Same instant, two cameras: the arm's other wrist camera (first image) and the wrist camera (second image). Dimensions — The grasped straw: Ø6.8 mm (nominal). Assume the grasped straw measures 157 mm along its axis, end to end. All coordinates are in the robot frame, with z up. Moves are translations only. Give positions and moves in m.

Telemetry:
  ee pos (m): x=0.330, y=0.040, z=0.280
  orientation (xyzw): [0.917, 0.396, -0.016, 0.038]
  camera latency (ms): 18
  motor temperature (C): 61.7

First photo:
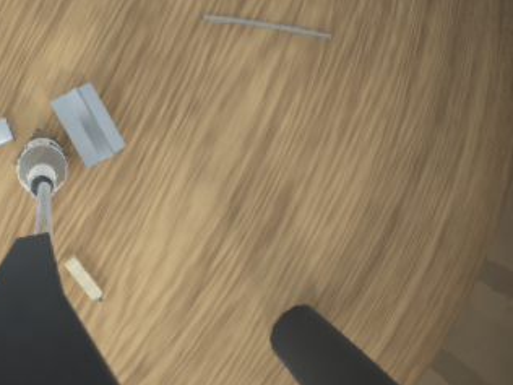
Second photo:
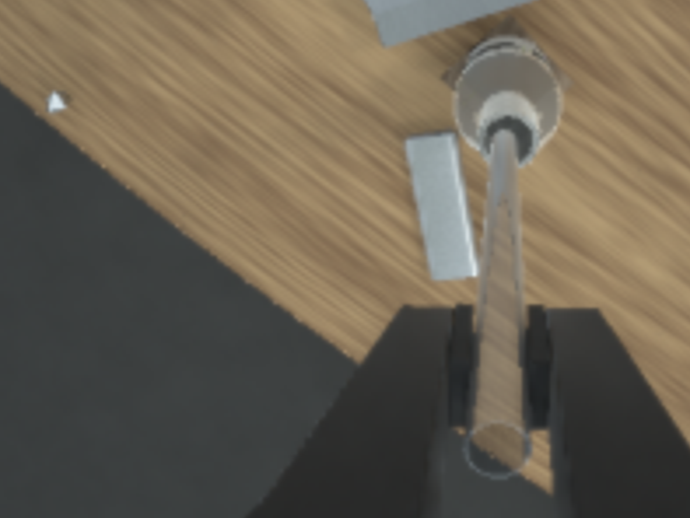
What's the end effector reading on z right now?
0.280 m
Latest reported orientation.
[0.917, 0.396, -0.016, 0.038]
